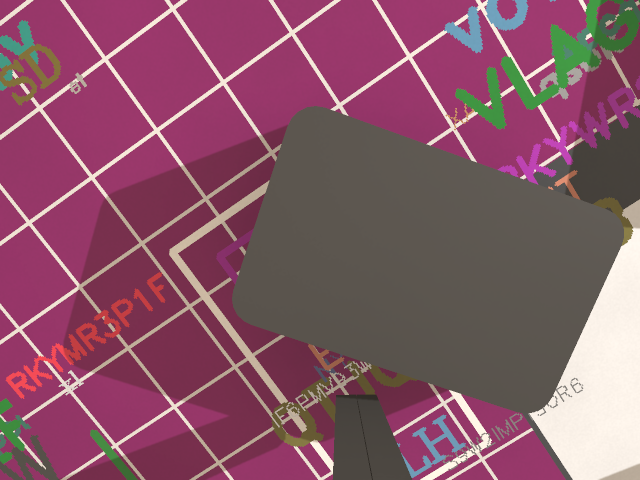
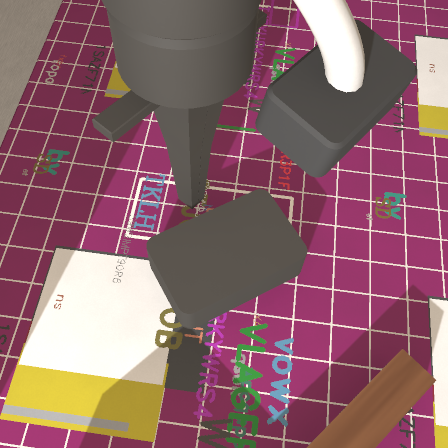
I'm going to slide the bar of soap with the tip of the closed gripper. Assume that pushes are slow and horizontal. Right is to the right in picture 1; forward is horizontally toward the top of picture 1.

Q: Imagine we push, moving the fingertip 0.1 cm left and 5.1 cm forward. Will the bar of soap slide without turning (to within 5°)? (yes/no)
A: no

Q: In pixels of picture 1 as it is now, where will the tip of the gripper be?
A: (355, 223)

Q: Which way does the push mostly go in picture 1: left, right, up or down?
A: up

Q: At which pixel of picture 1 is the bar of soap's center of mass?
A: (415, 257)

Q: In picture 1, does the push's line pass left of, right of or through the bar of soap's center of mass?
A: Left of it

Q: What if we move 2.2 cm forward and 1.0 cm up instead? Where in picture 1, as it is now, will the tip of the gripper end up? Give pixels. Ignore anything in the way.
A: (360, 347)
